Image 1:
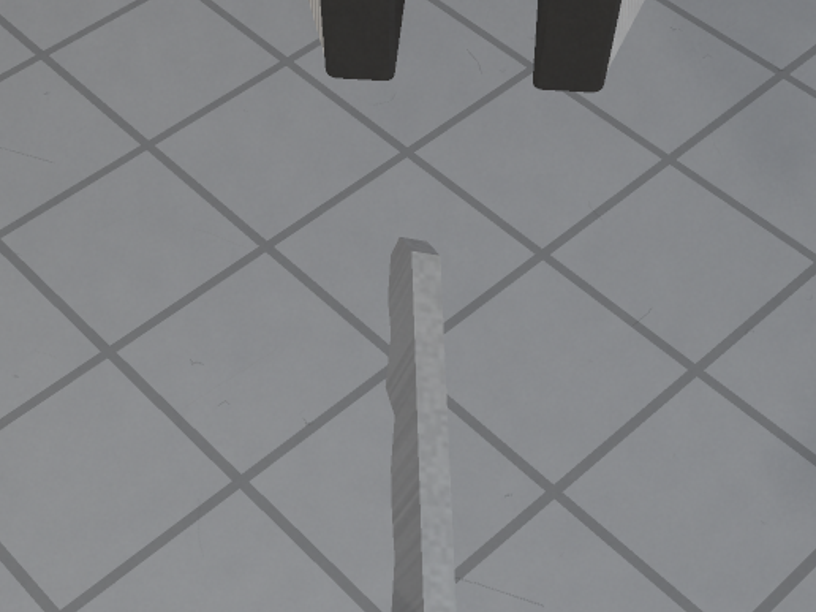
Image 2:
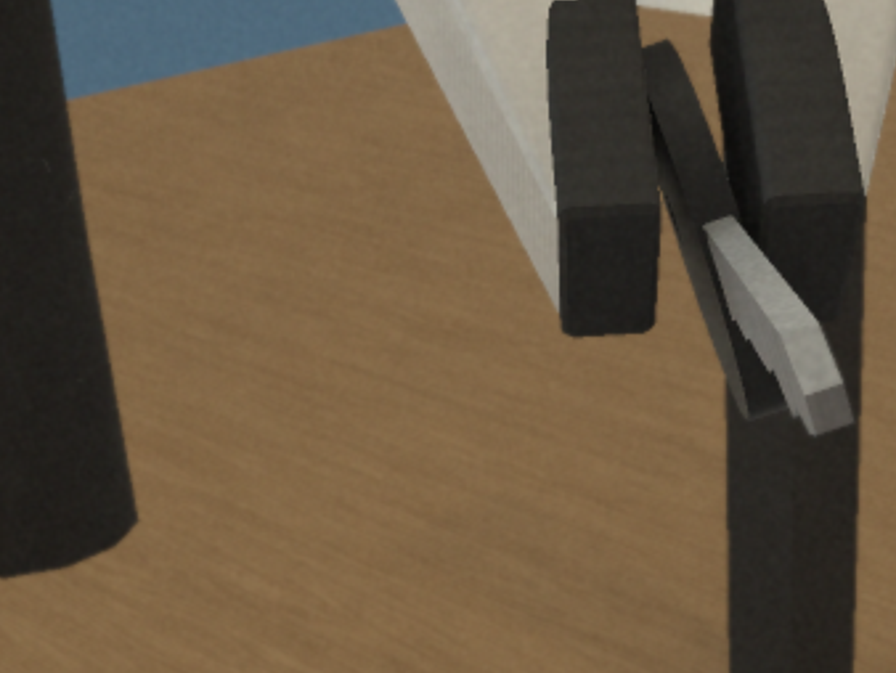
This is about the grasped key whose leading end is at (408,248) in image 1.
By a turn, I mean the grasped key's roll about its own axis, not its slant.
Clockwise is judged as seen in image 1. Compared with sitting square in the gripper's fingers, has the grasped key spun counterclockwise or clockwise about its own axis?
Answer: Clockwise
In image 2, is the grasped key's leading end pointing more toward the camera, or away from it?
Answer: Toward
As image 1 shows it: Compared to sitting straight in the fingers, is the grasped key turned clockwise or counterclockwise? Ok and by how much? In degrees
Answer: Clockwise, 15 degrees
